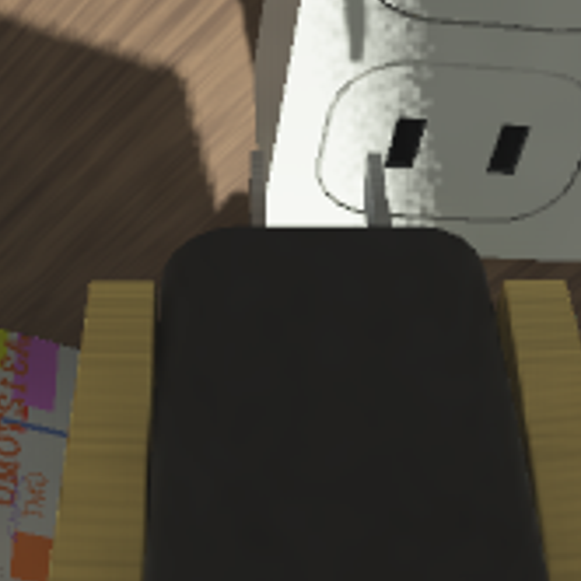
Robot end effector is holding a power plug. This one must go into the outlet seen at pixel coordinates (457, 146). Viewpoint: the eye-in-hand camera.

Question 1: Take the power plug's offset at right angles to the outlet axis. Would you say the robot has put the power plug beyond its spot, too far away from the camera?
No

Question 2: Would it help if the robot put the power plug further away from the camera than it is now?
Yes

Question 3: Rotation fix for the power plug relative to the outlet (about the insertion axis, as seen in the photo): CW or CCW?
CW

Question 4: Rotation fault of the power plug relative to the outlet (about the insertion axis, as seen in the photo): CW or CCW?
CCW

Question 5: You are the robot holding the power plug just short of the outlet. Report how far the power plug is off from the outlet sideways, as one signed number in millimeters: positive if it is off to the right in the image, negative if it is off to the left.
-16.6 mm

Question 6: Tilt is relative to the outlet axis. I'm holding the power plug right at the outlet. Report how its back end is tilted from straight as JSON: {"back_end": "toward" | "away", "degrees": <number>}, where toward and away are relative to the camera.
{"back_end": "toward", "degrees": 9}

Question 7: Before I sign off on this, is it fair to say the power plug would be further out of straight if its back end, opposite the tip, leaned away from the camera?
No
